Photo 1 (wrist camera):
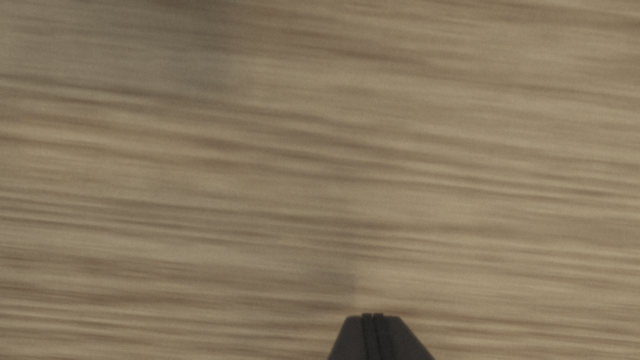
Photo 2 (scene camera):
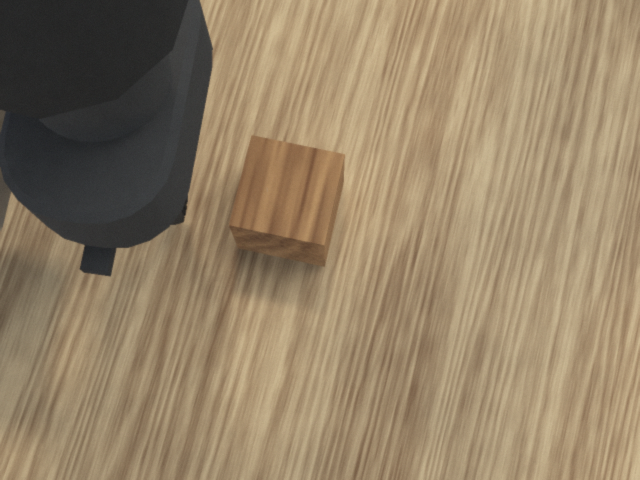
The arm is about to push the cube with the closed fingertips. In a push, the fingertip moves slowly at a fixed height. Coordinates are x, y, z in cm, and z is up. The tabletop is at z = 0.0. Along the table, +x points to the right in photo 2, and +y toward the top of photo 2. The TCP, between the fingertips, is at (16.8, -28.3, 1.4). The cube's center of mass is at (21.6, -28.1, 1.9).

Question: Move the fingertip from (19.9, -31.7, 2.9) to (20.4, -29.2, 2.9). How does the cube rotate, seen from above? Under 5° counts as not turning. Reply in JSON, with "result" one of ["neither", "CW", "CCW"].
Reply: {"result": "CW"}
